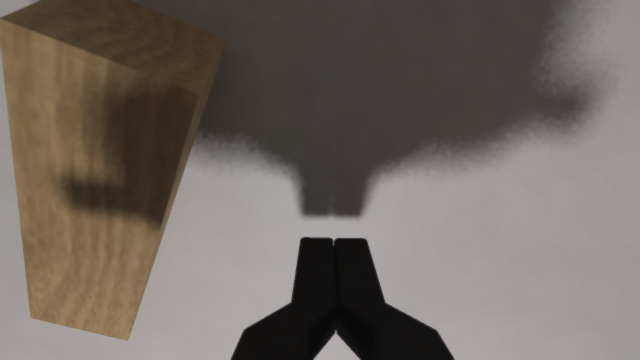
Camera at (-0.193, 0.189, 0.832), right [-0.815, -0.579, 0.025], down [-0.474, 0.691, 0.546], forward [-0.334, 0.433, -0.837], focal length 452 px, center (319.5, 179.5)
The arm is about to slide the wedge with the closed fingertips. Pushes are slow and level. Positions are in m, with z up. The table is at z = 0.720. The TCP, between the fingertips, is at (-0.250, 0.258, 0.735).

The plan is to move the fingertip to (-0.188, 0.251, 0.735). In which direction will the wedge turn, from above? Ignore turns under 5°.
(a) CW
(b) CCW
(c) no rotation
b

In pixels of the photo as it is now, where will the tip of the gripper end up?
(139, 125)

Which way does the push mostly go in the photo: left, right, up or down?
left

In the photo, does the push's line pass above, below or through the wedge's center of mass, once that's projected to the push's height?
Above it
